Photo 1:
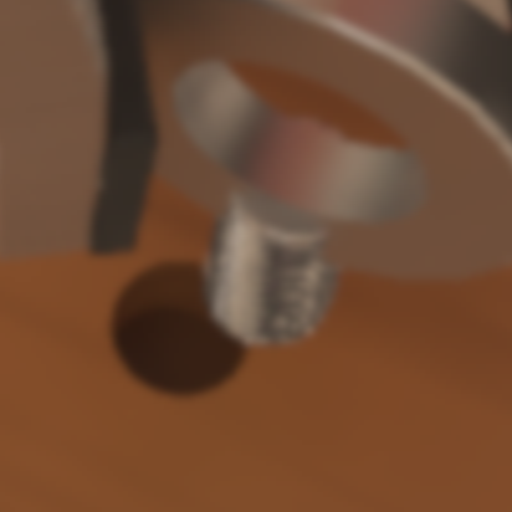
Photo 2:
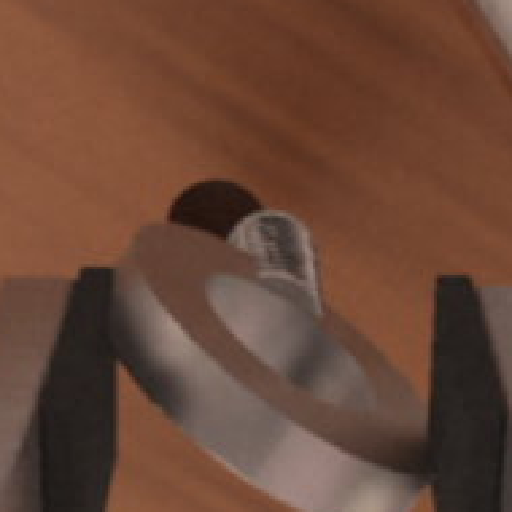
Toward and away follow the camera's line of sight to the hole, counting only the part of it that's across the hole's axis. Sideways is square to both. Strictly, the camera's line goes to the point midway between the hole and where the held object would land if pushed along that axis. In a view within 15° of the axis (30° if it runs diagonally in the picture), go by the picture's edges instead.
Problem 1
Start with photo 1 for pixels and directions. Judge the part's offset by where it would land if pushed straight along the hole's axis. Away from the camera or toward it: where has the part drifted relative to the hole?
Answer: Away from it
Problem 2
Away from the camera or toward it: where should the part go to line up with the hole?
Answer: Toward it
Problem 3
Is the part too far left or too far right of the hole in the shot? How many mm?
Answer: Right, 4.2 mm
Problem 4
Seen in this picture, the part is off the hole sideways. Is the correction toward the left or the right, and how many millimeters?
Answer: Toward the left, 4.2 mm
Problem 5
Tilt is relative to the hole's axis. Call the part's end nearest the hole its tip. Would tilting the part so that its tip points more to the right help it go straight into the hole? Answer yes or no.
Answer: no
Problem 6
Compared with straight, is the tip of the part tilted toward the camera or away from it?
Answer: The tip is tilted 6° toward the camera.
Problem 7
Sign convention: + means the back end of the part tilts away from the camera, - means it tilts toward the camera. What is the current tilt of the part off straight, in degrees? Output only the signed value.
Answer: +6
